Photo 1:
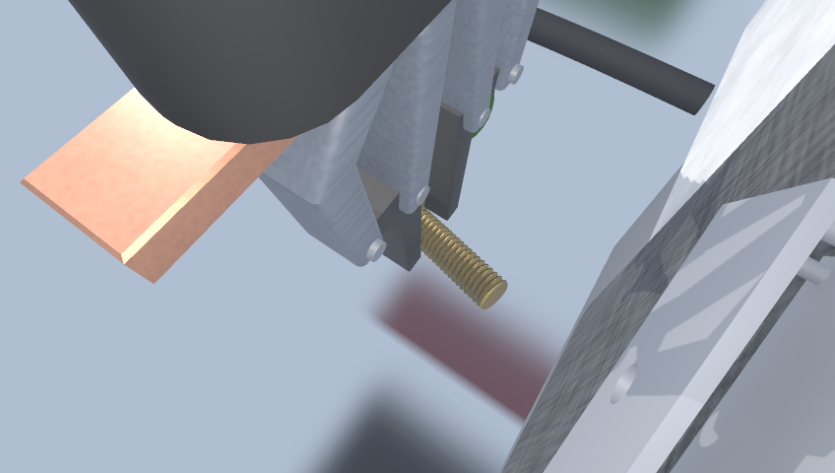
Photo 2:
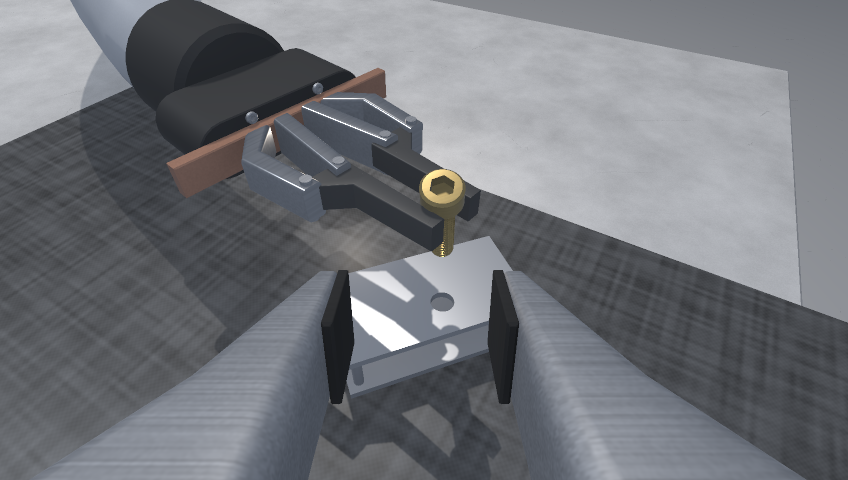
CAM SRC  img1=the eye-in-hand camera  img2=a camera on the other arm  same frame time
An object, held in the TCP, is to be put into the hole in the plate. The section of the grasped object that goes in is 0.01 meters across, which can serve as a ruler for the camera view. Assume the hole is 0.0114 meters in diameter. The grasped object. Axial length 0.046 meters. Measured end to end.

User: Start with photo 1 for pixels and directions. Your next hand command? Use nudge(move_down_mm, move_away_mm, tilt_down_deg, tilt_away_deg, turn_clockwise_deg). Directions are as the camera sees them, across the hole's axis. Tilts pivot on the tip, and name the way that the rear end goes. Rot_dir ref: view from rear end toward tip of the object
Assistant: nudge(1.1, 1.6, 11, -14, 0)

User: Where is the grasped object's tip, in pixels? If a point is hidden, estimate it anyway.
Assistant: (495, 296)

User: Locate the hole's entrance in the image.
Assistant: (623, 383)

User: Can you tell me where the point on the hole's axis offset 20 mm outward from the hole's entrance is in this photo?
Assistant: (550, 336)

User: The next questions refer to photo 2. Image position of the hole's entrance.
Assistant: (442, 301)

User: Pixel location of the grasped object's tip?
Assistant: (441, 247)

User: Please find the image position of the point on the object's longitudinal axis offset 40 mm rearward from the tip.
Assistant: (442, 195)

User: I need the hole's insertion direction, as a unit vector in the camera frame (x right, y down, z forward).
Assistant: [-0.01, 0.70, 0.71]

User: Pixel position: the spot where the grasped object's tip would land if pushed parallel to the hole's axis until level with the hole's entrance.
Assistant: (438, 300)

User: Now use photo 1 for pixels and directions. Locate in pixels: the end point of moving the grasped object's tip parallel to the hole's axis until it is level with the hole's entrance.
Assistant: (627, 380)

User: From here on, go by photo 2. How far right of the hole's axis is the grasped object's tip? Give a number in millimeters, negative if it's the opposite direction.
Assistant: -2

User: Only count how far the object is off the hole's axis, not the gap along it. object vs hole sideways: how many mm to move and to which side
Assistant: 2 mm, right
